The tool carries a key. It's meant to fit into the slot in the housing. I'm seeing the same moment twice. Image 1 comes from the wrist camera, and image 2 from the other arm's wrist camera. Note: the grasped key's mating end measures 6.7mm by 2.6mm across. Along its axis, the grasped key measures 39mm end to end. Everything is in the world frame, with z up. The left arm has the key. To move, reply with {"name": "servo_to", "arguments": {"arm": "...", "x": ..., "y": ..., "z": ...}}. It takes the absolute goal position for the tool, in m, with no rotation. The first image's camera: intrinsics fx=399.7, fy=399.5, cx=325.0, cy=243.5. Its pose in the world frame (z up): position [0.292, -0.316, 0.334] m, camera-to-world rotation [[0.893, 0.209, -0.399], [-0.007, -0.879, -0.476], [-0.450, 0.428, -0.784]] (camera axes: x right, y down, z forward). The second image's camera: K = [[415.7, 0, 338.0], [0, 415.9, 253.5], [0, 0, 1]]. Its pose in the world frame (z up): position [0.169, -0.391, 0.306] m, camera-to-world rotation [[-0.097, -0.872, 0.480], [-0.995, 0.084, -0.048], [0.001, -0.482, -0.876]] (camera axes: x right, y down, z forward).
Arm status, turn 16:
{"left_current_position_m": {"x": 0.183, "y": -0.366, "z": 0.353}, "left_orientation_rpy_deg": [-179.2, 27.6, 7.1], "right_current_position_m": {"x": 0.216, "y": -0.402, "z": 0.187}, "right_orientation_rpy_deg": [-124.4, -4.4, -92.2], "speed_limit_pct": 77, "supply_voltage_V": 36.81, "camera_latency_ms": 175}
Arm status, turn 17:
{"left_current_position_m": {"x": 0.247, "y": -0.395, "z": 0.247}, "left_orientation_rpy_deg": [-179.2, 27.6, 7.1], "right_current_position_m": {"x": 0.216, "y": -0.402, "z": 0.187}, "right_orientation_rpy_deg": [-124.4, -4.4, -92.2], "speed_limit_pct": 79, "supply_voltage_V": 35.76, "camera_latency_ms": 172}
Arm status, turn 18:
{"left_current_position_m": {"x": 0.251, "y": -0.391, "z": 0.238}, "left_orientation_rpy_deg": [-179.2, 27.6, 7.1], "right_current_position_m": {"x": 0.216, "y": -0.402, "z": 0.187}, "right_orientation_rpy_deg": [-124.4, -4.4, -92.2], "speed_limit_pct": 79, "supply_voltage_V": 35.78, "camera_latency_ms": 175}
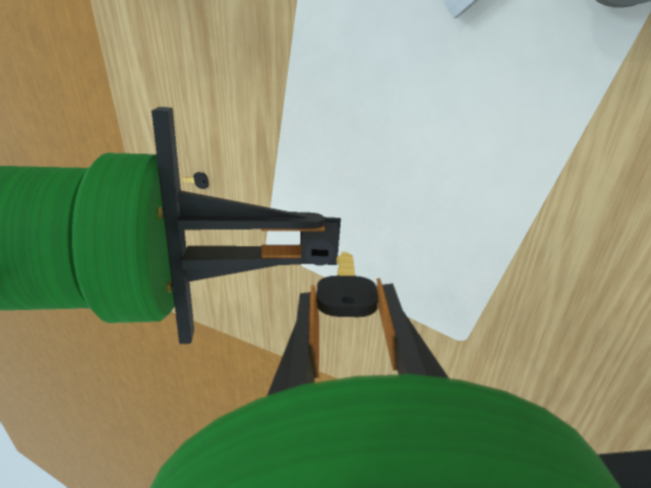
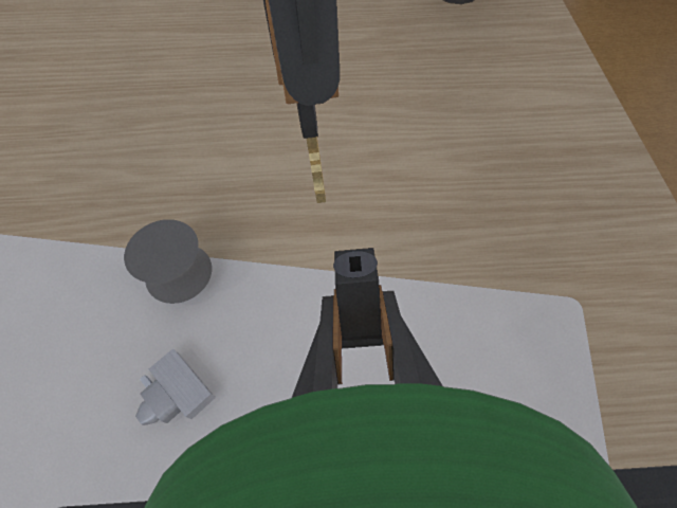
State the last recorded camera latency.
175 ms
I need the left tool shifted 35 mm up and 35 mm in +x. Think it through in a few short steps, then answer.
Now at {"x": 0.251, "y": -0.391, "z": 0.238}
Move by {"x": 0.035, "y": 0.000, "z": 0.035}
x: 0.251 + 0.035 = 0.286
y: -0.391 + 0.000 = -0.391
z: 0.238 + 0.035 = 0.273
Final answer: {"name": "servo_to", "arguments": {"arm": "left", "x": 0.286, "y": -0.391, "z": 0.273}}
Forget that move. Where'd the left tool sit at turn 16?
{"x": 0.183, "y": -0.366, "z": 0.353}
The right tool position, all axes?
{"x": 0.216, "y": -0.402, "z": 0.187}
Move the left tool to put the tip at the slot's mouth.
{"name": "servo_to", "arguments": {"arm": "left", "x": 0.235, "y": -0.399, "z": 0.228}}
